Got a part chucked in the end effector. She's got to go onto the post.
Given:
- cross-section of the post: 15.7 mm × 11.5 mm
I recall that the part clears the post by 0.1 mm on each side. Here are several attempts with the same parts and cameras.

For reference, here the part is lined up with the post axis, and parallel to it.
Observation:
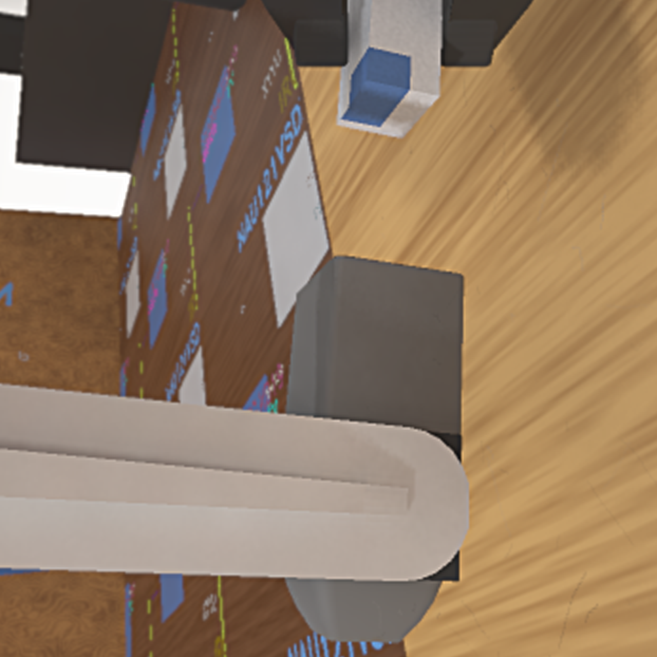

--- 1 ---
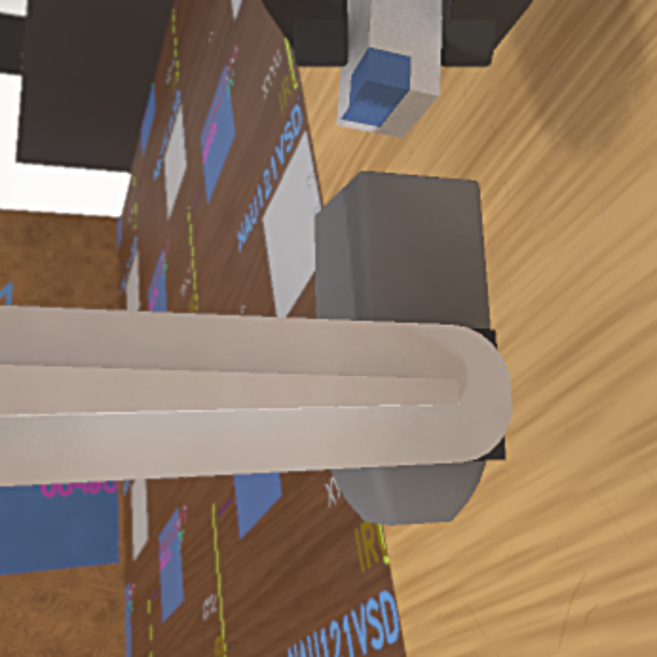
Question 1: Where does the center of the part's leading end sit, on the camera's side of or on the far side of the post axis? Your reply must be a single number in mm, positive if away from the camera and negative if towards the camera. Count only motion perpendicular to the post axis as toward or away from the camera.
+0.4

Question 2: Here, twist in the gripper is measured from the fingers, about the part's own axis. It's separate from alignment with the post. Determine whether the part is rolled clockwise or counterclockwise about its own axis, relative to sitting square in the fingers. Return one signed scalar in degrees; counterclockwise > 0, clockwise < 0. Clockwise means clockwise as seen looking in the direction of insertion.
+3

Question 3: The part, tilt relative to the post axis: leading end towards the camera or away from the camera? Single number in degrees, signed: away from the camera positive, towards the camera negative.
-4

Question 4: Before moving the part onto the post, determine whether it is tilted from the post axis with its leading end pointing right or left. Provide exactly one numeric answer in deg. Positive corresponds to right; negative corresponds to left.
-6
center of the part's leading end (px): x=392, y=199

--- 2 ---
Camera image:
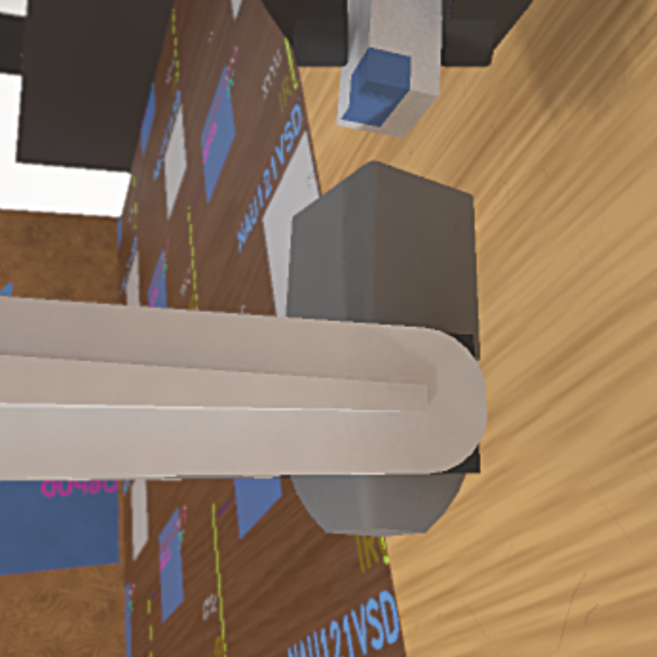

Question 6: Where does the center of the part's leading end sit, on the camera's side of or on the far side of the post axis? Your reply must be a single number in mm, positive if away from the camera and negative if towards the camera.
-0.1

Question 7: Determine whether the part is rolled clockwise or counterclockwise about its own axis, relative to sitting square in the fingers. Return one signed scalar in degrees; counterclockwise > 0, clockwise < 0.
-13

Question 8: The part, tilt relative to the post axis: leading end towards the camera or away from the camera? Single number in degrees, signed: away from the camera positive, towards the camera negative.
+6

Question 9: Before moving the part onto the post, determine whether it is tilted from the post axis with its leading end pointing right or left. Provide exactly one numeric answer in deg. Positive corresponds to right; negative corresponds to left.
-2
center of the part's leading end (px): x=380, y=206

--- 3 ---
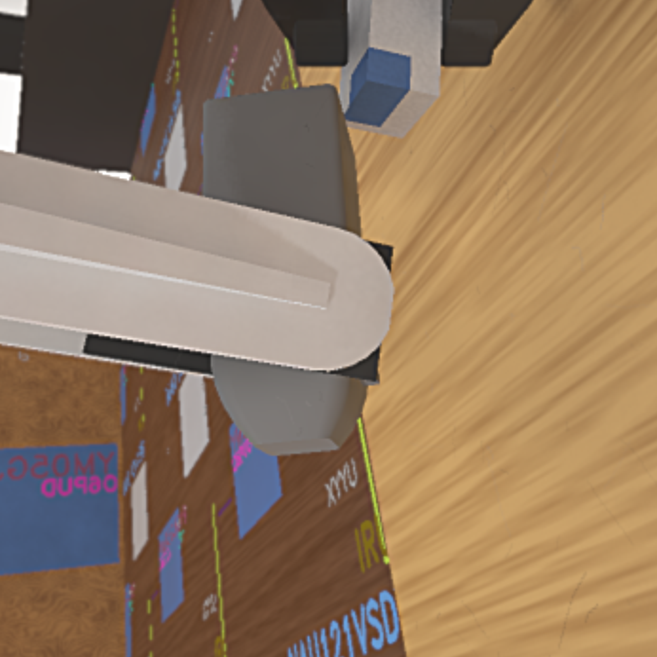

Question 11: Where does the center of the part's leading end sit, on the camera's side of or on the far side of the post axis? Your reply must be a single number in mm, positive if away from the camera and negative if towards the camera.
-3.9

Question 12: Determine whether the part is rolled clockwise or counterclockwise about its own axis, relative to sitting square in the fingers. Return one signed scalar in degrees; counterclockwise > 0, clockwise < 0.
+24

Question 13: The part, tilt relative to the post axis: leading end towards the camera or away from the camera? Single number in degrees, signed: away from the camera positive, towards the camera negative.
+5

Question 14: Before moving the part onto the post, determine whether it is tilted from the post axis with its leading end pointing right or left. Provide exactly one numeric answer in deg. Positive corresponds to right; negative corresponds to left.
-8
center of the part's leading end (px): x=284, y=132

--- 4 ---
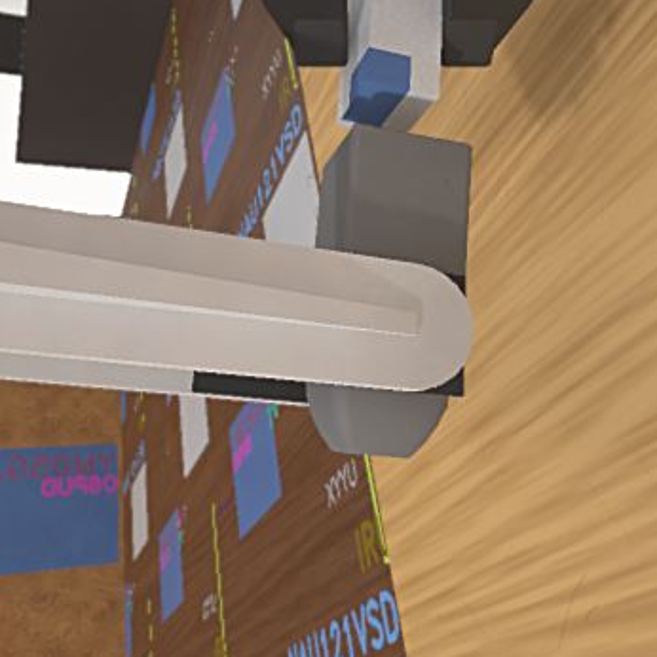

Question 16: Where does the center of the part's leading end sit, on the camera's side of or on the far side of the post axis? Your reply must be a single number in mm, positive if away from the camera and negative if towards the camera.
+4.2

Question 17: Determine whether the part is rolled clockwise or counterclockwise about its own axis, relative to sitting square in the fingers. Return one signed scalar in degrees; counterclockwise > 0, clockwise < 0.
0

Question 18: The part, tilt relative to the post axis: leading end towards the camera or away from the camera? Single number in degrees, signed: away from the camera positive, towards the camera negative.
-5

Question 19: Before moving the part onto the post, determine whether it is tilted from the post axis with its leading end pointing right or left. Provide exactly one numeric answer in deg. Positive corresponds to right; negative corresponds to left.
+1
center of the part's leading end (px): x=393, y=157

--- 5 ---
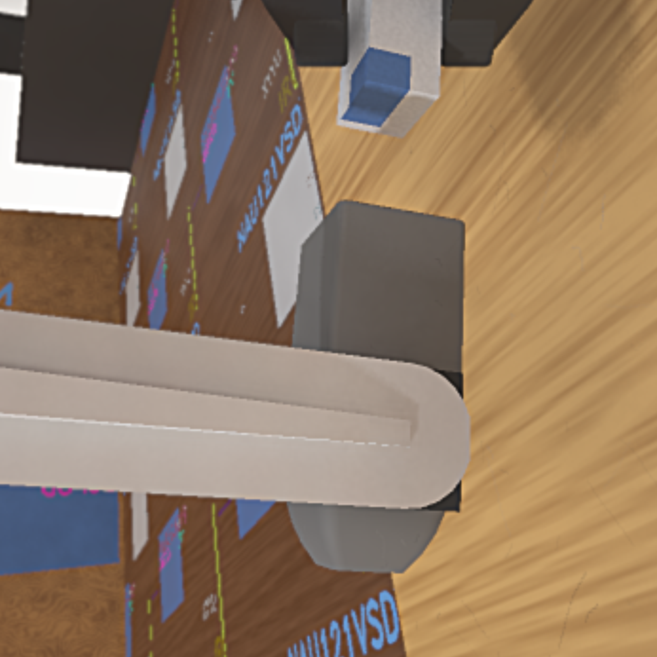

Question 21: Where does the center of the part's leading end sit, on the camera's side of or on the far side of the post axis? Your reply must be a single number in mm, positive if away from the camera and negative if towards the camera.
0.0

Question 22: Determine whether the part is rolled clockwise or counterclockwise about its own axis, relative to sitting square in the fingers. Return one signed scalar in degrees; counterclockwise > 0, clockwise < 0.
0

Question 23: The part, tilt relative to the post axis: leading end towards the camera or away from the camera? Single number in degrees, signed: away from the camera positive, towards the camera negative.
0

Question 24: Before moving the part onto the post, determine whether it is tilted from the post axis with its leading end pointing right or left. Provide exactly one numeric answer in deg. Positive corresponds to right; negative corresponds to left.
0
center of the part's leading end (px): x=378, y=233

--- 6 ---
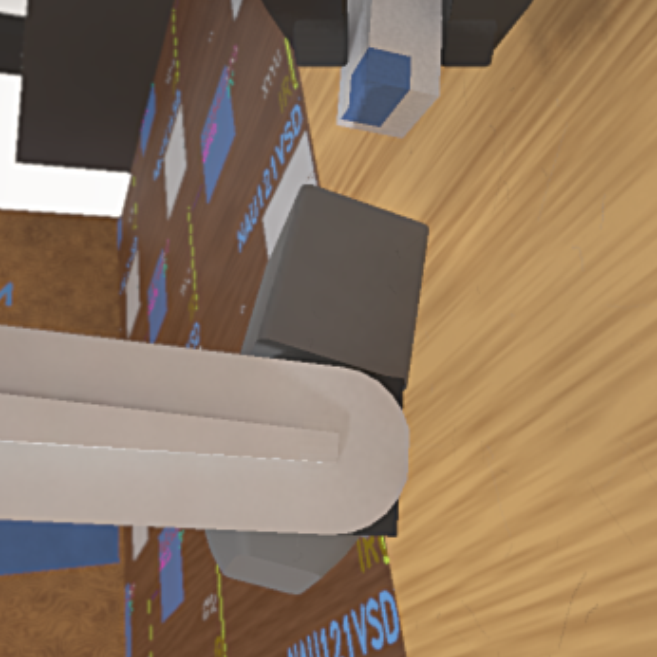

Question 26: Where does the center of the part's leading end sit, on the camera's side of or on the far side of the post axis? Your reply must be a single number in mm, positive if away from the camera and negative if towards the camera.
-1.5

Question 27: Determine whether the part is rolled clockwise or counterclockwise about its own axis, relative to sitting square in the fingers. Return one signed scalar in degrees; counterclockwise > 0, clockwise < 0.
+3

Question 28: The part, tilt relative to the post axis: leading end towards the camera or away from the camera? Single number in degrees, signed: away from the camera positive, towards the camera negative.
+19

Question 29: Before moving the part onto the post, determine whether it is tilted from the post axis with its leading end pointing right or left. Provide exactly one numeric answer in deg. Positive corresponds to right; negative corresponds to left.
+6
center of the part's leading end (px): x=343, y=247

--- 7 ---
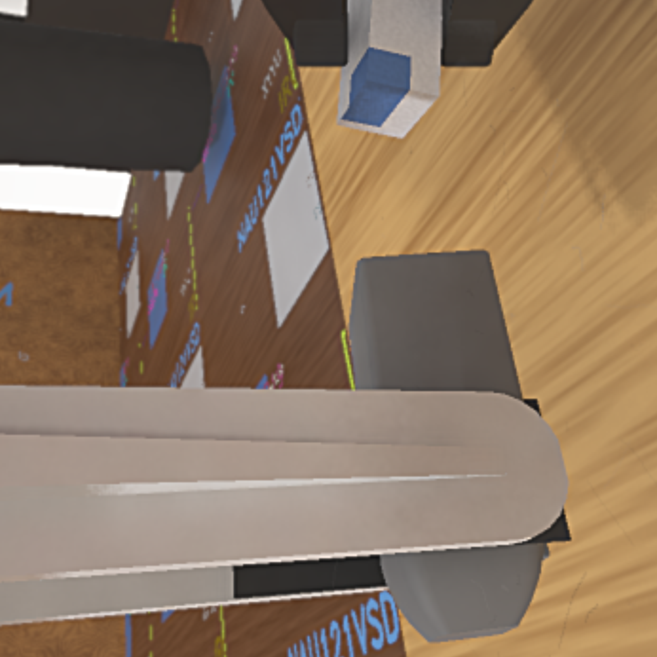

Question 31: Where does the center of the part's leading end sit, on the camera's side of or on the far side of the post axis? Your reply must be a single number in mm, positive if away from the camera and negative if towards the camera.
+2.9

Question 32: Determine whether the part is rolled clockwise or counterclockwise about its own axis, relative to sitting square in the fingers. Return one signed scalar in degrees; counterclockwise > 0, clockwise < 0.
+14

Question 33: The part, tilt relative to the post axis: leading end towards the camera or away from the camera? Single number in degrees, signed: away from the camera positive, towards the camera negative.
+12

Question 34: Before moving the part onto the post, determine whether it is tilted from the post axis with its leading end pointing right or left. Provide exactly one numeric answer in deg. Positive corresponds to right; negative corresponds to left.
-10
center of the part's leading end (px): x=414, y=291
